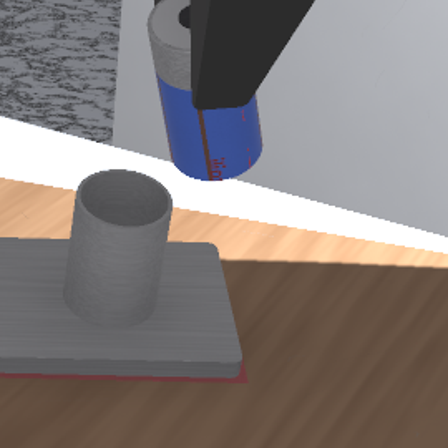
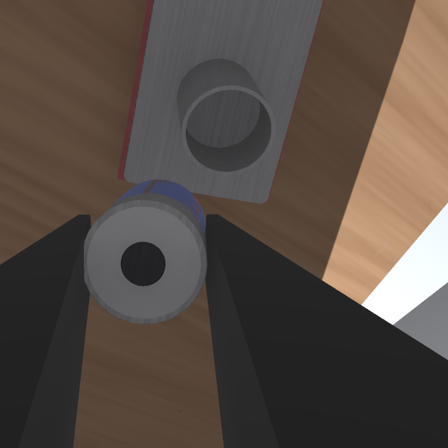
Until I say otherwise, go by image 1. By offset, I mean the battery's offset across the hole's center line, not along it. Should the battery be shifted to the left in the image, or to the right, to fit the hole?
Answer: It should be shifted to the left.
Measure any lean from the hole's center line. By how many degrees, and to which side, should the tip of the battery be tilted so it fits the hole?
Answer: 14° to the left
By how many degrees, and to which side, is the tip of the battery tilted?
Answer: 14° to the right
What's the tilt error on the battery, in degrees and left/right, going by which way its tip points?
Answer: 14° right
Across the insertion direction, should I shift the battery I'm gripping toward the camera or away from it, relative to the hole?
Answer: I should shift it away from the camera.
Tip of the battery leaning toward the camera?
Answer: No
